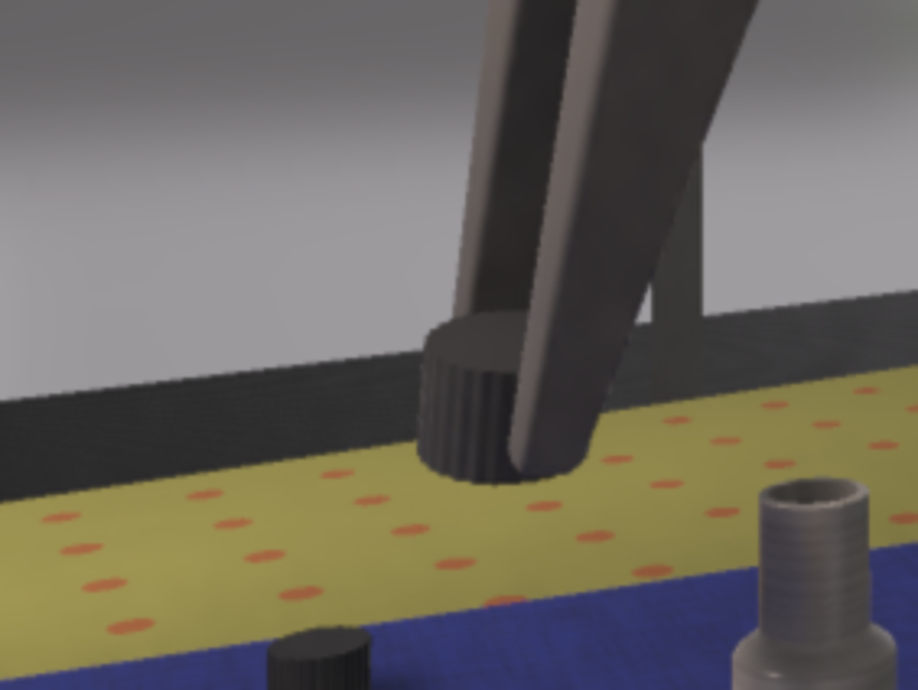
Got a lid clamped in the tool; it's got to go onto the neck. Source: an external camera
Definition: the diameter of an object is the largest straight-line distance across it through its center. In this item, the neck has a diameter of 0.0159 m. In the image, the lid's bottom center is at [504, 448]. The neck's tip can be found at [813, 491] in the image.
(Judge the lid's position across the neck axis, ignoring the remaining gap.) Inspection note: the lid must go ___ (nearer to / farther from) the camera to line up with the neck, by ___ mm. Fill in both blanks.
Farther from, 17.3 mm
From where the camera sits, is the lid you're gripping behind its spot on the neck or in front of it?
In front
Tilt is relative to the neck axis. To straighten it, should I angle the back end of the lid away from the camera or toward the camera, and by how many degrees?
Away from the camera, 11 degrees
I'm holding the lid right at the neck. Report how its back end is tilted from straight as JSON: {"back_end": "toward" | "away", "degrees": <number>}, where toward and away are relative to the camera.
{"back_end": "toward", "degrees": 11}
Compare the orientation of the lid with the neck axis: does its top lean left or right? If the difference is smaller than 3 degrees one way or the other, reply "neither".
Right
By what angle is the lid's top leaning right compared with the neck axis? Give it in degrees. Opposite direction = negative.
5
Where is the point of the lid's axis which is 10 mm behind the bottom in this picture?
[509, 375]
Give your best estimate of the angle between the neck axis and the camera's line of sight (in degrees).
75 degrees
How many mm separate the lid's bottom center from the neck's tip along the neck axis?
12.8 mm
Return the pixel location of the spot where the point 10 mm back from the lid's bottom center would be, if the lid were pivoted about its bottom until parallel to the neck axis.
[504, 371]
